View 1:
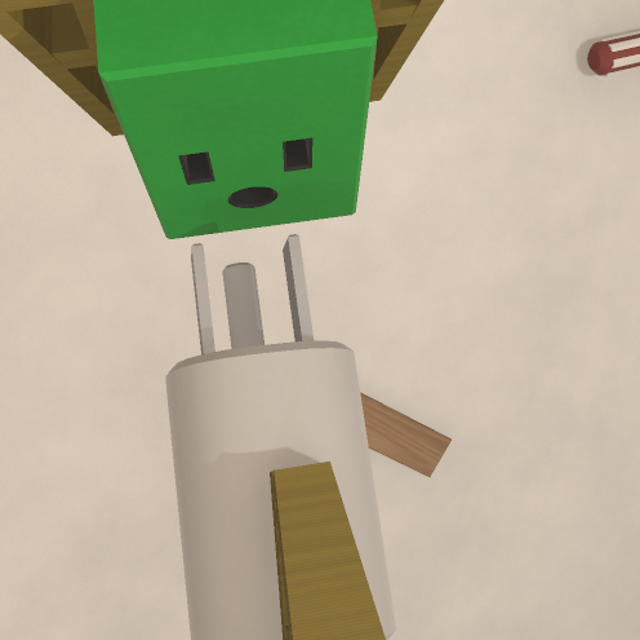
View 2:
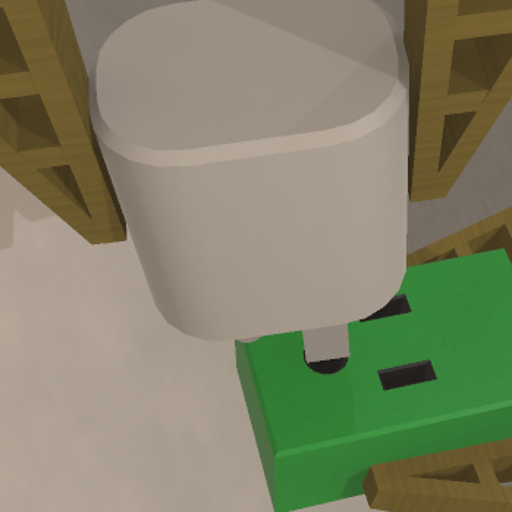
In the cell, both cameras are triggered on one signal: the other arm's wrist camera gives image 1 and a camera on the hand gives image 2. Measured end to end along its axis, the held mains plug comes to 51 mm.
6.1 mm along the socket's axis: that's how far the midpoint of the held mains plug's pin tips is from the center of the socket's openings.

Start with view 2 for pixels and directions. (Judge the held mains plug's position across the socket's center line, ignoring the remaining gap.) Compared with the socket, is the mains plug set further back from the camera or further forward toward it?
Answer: Further forward

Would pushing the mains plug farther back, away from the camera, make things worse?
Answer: No
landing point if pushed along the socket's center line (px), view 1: [236, 215]
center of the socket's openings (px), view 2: [362, 347]

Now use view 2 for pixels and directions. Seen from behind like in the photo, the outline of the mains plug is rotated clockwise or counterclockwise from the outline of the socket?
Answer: clockwise

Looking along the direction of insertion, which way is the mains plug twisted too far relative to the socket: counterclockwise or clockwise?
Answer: clockwise
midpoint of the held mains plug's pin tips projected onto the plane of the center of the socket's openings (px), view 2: [287, 347]
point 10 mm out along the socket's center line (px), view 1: [259, 250]
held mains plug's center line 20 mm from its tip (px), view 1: [258, 398]
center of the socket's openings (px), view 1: [250, 179]

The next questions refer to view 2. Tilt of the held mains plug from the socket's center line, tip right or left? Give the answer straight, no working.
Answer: right

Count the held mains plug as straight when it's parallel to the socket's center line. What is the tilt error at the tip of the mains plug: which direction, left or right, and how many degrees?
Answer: Right, 5.2°
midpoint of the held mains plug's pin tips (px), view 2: [287, 325]
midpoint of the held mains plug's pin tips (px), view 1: [241, 255]

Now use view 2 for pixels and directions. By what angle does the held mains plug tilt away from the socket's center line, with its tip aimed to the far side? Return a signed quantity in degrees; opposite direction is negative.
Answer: 1.5

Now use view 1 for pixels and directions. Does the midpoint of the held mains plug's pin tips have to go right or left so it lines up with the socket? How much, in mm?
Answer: 2.5 mm right

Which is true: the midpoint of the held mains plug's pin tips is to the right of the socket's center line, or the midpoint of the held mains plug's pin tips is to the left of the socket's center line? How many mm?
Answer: 2.5 mm left

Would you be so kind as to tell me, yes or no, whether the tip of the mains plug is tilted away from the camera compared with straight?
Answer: No

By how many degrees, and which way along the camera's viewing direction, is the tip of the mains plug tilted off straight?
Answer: 5.4° toward the camera
